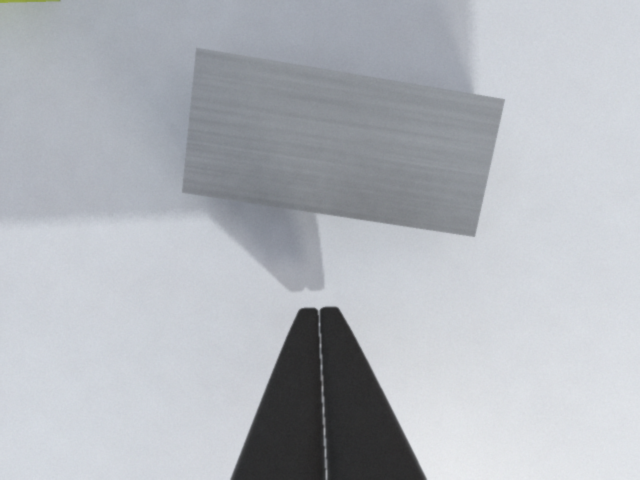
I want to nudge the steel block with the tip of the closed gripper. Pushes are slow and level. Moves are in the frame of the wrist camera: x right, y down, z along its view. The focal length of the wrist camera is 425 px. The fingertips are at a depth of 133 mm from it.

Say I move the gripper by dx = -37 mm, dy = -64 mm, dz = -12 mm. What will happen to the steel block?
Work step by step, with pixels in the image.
The push goes from [319, 321] to [189, 103].
In the image, it goes mostly up.
The center of mass is at [339, 147].
The push's line passes left of the center of mass.
Pushing up, left of the center of mass, turns it clockwise.
Answer: It slides, and turns clockwise by about 30° (seen from above).

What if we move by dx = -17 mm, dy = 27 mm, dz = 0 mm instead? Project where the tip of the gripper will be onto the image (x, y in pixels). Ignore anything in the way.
[266, 406]

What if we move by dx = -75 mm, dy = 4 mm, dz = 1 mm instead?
[82, 333]

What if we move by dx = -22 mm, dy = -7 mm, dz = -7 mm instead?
[244, 301]

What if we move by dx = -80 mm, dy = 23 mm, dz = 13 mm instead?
[85, 380]

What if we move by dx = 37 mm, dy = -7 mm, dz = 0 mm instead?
[436, 299]
